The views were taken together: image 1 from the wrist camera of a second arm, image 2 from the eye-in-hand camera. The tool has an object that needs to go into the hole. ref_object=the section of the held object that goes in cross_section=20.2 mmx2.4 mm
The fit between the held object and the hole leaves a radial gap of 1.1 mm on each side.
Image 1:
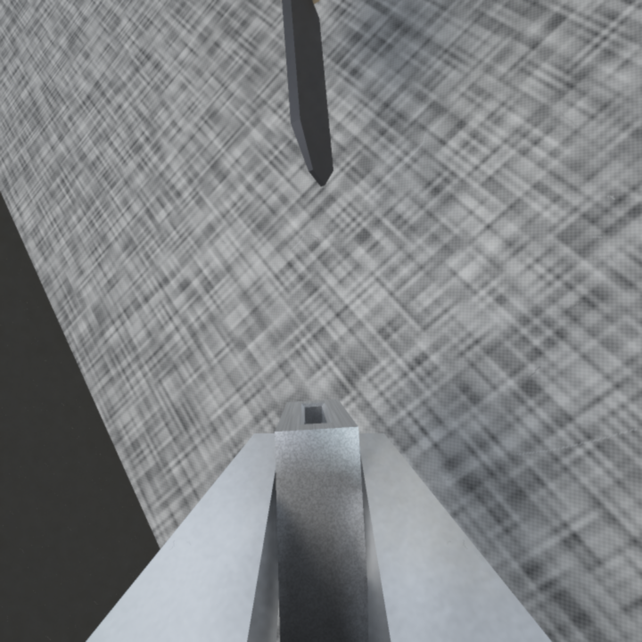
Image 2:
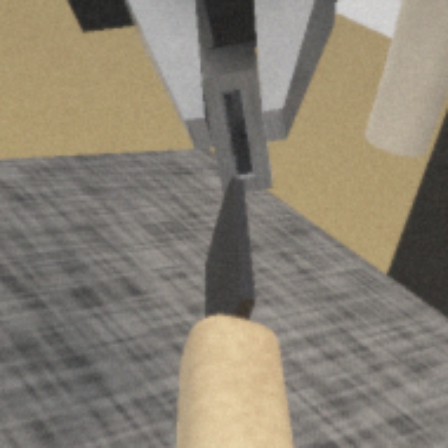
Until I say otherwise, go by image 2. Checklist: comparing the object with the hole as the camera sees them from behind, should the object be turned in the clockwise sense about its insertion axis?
No

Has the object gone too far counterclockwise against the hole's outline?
No

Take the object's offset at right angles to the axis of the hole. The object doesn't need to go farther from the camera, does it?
Yes, it does.

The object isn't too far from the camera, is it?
No, it isn't.

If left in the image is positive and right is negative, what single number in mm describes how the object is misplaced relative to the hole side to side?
+3 mm

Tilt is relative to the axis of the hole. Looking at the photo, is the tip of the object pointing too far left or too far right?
It's pointing too far left.
